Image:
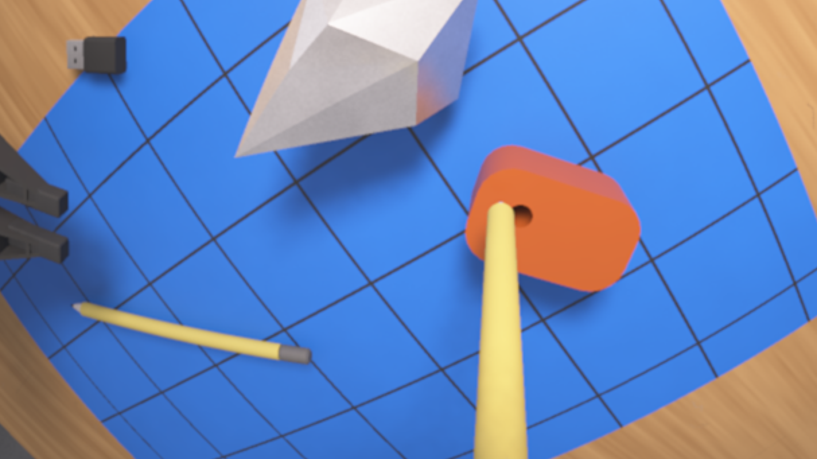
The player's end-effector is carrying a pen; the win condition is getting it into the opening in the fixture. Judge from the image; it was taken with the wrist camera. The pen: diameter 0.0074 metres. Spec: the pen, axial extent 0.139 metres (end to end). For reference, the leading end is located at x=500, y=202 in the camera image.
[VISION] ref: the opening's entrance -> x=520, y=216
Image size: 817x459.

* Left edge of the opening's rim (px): x=507, y=216
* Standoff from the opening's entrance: 6.4 mm
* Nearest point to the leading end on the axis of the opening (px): x=520, y=224
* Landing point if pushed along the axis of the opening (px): x=500, y=195

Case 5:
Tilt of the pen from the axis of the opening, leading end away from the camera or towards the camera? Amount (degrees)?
0°

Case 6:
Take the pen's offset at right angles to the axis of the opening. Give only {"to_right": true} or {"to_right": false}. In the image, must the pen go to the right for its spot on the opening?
{"to_right": true}

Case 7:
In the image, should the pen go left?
No

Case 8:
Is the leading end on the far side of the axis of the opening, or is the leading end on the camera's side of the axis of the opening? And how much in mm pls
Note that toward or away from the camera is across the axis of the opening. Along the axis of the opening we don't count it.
Camera's side, 7.2 mm
